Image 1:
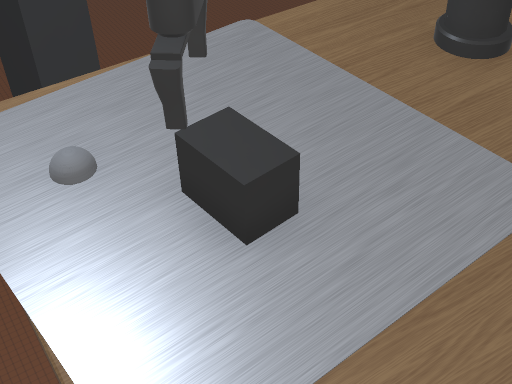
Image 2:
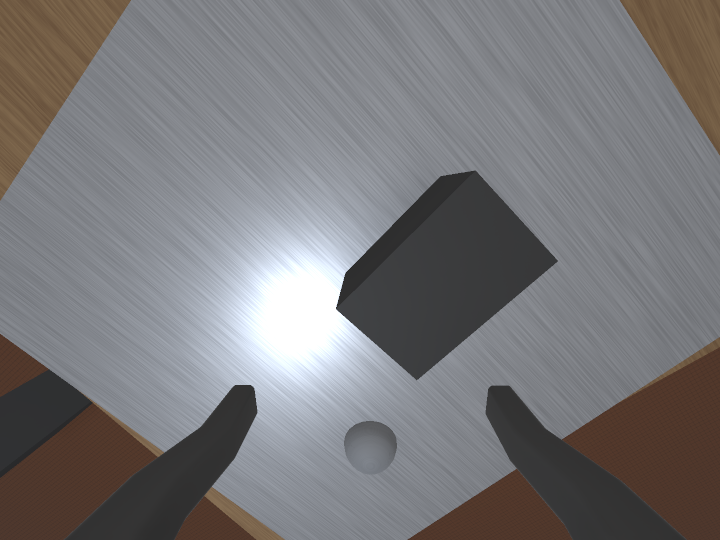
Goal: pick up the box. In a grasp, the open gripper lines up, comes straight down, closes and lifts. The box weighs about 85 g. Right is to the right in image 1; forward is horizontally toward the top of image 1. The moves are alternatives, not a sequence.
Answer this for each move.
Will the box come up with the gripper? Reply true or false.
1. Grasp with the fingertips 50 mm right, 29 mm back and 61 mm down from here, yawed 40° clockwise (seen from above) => true
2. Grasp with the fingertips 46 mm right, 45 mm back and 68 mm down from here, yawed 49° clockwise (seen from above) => true
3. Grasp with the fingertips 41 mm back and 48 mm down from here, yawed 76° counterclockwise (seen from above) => false
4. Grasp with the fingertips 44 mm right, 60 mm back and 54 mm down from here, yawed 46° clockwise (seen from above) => true
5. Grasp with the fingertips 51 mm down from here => false
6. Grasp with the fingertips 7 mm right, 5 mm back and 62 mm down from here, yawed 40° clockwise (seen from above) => true
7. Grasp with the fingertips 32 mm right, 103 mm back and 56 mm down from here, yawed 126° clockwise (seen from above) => false
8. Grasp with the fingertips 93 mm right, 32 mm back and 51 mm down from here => false
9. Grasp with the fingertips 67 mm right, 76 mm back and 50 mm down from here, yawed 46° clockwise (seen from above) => true
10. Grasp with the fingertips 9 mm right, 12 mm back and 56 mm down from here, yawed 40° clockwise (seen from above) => true
